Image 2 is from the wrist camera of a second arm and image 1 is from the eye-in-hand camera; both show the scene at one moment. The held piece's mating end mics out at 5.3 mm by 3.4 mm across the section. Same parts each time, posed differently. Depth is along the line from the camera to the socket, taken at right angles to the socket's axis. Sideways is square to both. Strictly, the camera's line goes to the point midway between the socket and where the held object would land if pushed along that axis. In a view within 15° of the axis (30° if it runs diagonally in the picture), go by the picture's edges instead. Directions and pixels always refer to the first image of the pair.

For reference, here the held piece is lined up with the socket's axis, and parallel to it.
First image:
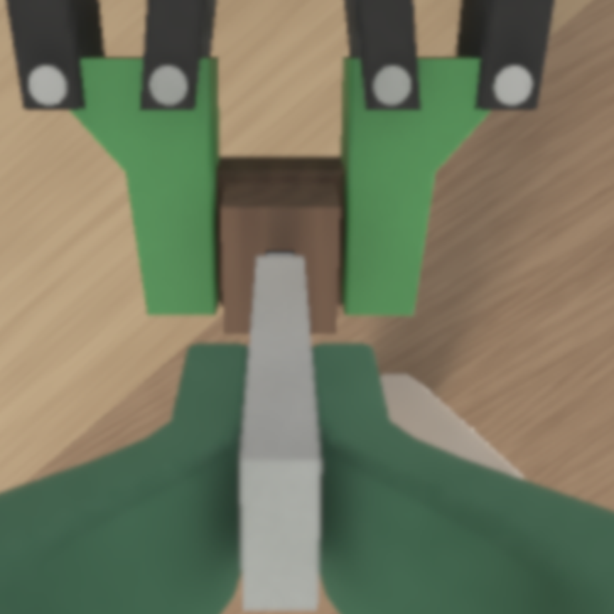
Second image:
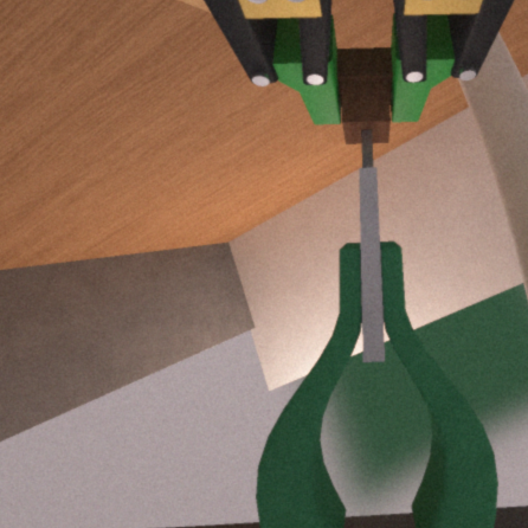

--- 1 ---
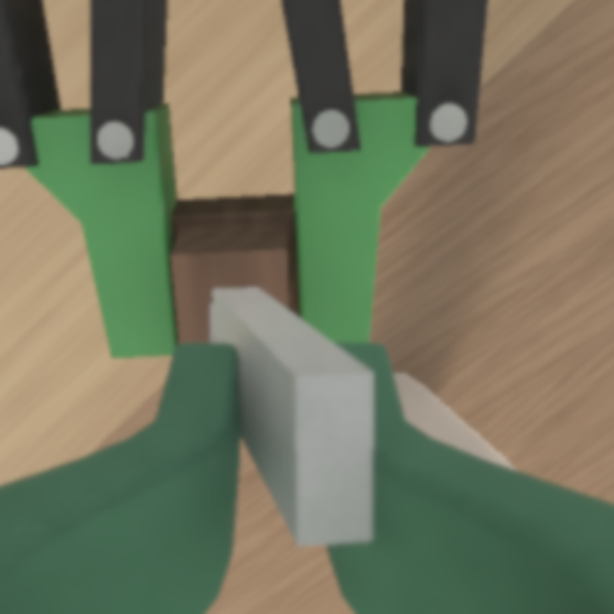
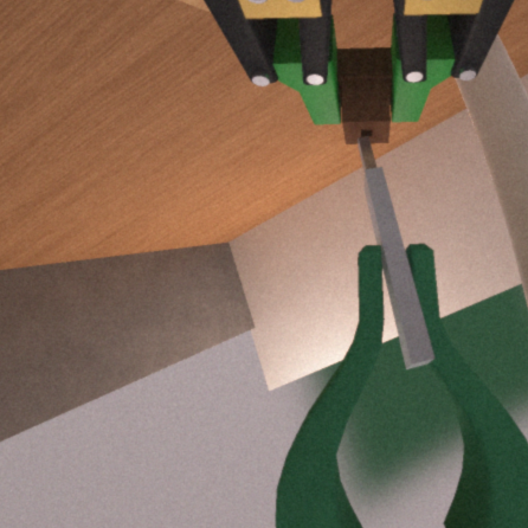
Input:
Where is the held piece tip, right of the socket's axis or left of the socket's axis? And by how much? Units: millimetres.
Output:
1.2 mm left
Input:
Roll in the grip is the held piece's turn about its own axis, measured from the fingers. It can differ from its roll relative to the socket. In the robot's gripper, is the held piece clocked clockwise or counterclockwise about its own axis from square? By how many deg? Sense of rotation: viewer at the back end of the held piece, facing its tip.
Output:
1° counterclockwise
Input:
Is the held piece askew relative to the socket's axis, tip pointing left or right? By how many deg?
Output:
8° left
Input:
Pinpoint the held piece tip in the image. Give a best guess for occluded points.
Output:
x=222, y=321
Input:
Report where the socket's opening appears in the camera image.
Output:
x=232, y=313

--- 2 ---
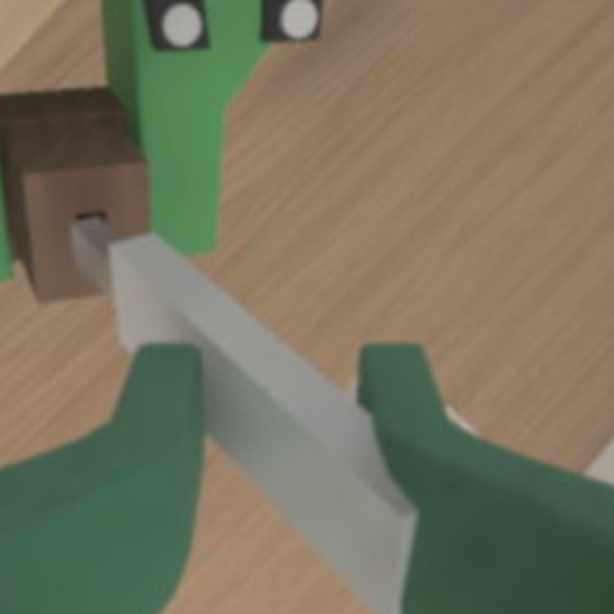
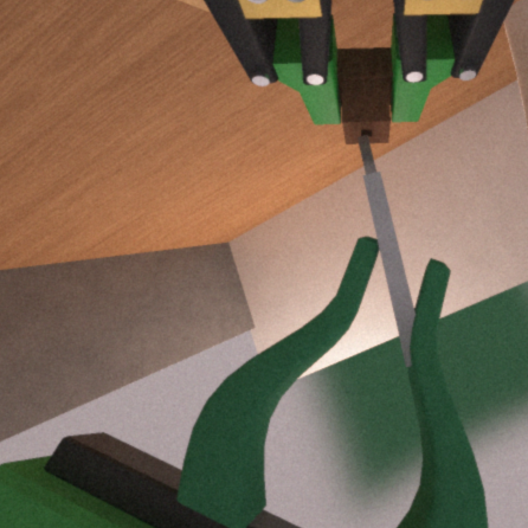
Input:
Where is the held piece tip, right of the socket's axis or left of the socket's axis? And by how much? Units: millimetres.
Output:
1.0 mm left
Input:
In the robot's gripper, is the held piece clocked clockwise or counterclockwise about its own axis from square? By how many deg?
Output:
0°
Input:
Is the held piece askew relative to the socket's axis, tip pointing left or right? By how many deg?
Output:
10° left
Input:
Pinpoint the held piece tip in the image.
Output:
x=85, y=239
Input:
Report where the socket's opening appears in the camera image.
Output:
x=92, y=234

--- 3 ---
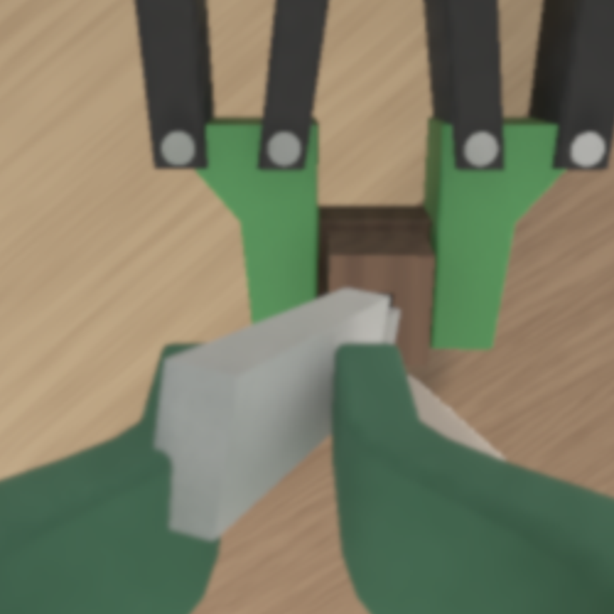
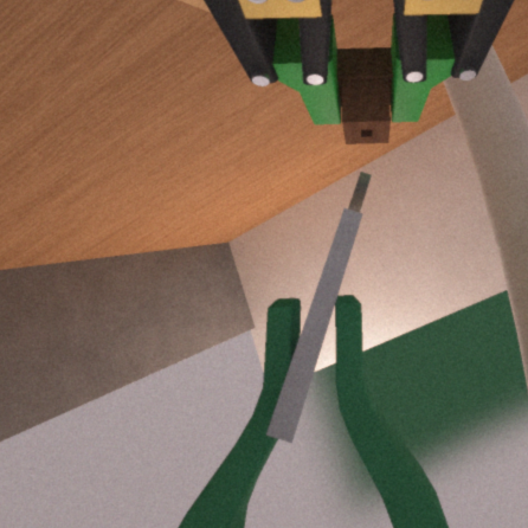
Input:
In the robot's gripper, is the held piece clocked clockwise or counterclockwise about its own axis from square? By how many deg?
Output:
9° clockwise
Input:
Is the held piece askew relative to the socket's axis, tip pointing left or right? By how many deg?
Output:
14° right
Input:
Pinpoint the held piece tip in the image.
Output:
x=384, y=326
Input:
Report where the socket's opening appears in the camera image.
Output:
x=380, y=312
